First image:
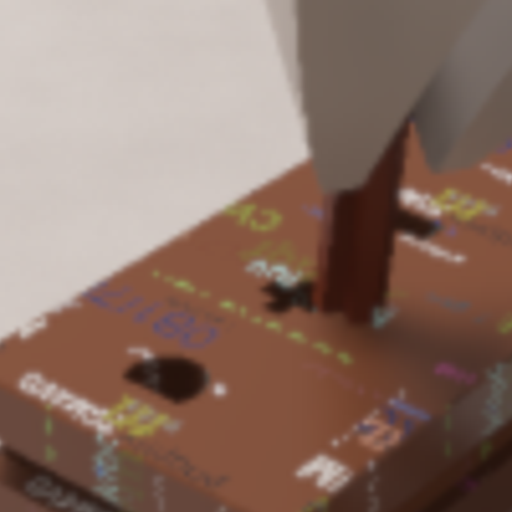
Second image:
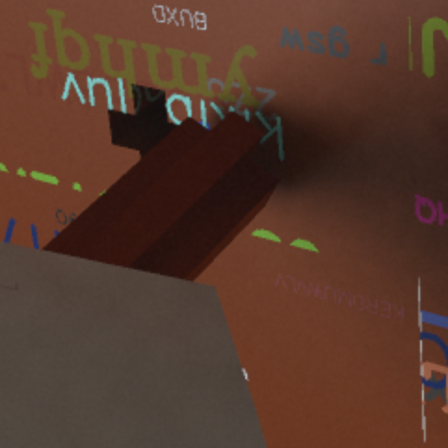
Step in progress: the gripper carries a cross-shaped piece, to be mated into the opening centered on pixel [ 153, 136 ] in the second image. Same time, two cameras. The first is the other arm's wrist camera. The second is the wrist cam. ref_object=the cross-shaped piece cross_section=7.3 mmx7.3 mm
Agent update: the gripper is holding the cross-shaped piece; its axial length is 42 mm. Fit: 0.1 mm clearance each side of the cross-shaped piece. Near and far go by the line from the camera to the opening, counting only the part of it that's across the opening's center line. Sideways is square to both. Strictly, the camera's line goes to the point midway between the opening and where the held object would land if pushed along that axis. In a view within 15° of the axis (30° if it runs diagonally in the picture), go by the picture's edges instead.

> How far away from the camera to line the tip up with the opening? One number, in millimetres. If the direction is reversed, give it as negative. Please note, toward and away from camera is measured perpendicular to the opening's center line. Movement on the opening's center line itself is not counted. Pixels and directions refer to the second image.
+5.8
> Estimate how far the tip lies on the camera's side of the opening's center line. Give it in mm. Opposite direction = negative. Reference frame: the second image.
+5.8
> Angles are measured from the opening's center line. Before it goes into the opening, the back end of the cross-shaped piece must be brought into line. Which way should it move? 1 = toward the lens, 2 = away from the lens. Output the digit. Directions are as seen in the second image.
2
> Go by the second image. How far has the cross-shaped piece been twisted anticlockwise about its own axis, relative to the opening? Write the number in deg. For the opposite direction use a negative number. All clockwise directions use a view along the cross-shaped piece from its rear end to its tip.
-30
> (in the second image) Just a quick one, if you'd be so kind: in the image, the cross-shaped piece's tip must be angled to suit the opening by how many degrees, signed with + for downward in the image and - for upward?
+4°
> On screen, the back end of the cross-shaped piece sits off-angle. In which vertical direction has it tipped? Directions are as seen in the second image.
Down
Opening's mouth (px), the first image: [293, 296]
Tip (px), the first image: [349, 303]
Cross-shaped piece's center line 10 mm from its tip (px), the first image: [358, 224]
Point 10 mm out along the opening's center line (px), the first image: [292, 215]
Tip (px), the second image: [226, 161]
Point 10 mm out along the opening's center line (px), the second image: [63, 202]
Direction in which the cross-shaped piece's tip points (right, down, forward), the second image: [0.53, -0.49, 0.69]
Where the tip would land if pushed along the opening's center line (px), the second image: [241, 149]
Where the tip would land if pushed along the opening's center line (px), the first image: [349, 317]
